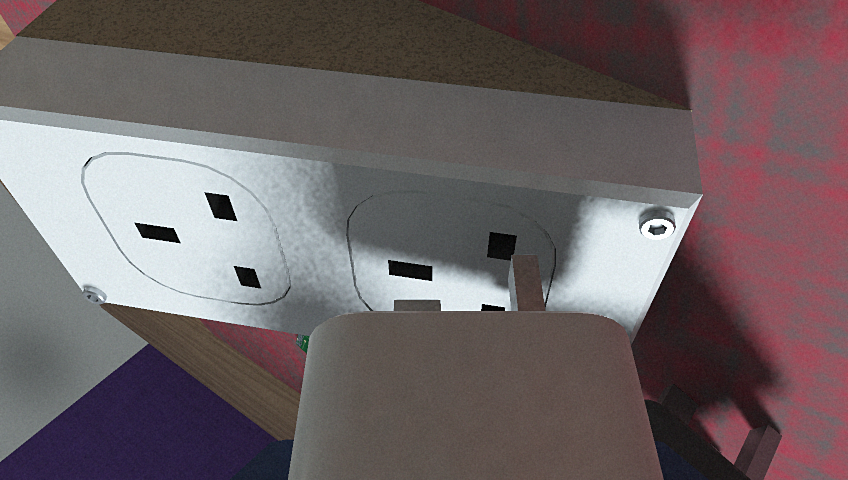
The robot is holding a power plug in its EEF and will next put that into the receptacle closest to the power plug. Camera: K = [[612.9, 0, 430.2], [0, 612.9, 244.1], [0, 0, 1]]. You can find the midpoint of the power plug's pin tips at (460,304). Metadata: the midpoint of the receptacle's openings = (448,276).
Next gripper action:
Swing the power plug's rear end 11 degrees to the left, pivoting on its tip. Move the power plug 3.3 mm to the left and 6.9 mm further from the camera. Then push it straight in.
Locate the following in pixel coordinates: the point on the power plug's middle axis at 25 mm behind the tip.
(465,443)
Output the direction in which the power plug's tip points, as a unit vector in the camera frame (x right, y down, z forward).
[0.00, -0.76, 0.65]
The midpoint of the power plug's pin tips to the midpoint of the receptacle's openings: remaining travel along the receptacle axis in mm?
10.7 mm
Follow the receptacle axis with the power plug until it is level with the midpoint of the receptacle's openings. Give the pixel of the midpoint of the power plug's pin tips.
(469,257)
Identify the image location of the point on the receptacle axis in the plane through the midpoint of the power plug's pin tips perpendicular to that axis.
(438,321)
